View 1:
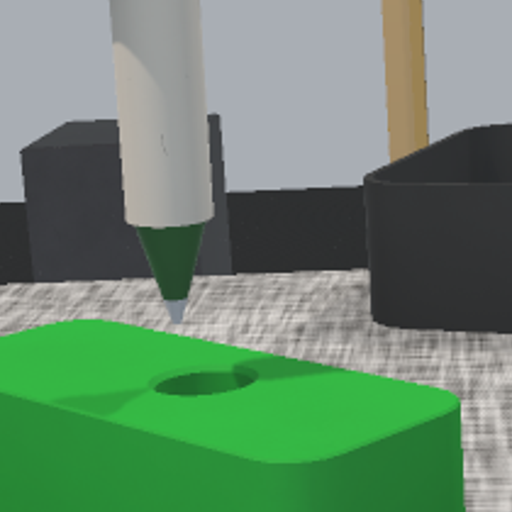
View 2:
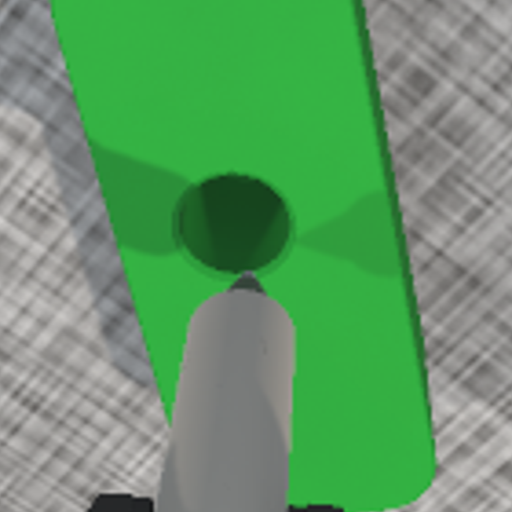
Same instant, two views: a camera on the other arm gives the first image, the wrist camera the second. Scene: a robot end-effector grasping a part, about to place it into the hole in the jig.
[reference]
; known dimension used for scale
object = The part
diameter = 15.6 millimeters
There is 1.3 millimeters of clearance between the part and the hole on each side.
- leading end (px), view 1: (177, 323)
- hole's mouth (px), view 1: (203, 379)
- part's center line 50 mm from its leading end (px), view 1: (157, 46)
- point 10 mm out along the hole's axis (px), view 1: (198, 326)
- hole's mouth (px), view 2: (233, 228)
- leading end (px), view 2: (248, 274)
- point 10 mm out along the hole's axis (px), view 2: (229, 257)
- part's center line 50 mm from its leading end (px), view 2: (227, 456)
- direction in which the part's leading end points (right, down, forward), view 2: [0.07, -0.45, 0.89]
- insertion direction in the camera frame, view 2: [0.07, -0.48, 0.87]
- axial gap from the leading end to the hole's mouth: 10.7 mm
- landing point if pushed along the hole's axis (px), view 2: (252, 242)
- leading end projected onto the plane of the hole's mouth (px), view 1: (182, 379)
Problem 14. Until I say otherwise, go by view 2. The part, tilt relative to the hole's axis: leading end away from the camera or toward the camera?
away
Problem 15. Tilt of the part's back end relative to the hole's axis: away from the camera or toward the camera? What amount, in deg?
toward, 2.1°
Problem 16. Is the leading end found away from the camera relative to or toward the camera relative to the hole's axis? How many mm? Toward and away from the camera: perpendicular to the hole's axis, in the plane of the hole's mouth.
away, 2.3 mm
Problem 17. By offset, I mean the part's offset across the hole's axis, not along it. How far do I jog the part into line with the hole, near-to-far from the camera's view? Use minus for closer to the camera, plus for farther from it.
-2.3 mm
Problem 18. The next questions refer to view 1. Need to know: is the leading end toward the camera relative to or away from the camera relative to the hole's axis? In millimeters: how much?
away, 0.9 mm
